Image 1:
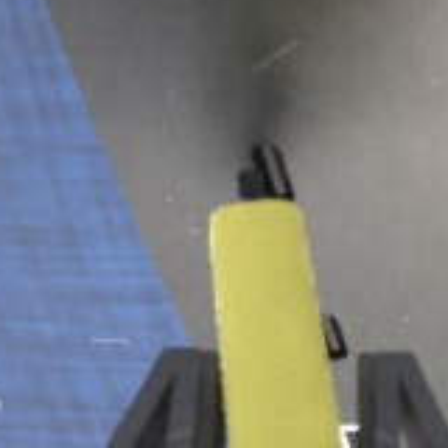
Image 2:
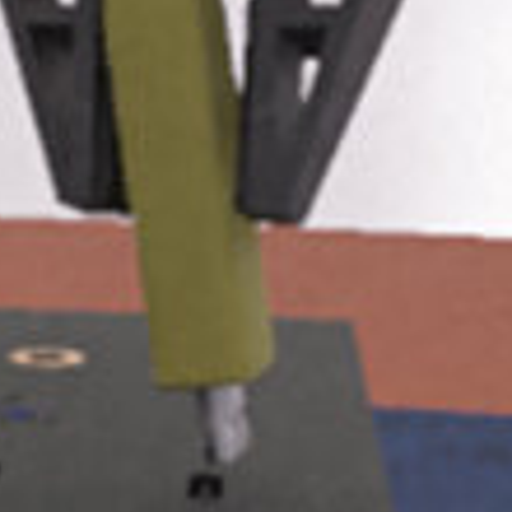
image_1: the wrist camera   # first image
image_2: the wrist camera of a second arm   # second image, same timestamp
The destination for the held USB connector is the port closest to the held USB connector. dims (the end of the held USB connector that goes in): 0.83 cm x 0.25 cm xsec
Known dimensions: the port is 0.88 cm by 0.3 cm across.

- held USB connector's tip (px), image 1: [251, 197]
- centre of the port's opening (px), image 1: [273, 175]
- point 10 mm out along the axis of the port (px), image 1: [266, 250]
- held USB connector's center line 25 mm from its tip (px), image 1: [279, 409]
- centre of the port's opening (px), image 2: [205, 486]
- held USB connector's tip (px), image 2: [228, 456]
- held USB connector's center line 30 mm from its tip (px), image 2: [180, 108]
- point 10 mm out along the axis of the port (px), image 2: [206, 371]
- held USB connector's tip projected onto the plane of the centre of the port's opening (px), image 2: [228, 487]
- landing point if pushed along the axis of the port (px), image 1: [253, 178]
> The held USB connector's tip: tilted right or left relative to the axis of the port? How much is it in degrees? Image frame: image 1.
left, 9°
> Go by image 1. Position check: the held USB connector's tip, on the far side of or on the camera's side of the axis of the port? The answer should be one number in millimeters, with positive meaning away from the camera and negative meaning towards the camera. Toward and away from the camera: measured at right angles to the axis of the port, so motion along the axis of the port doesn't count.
1
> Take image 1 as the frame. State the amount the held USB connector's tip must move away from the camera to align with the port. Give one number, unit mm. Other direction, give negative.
-1
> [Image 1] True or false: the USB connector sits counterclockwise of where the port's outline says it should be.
False.
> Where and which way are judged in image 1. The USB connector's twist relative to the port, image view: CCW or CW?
CW
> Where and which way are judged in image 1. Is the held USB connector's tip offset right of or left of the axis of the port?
left
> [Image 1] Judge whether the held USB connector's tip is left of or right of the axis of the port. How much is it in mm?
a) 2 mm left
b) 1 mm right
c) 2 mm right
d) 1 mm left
a
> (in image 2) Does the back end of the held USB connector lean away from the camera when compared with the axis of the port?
yes
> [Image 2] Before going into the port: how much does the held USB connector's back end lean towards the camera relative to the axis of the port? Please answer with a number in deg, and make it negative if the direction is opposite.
-3
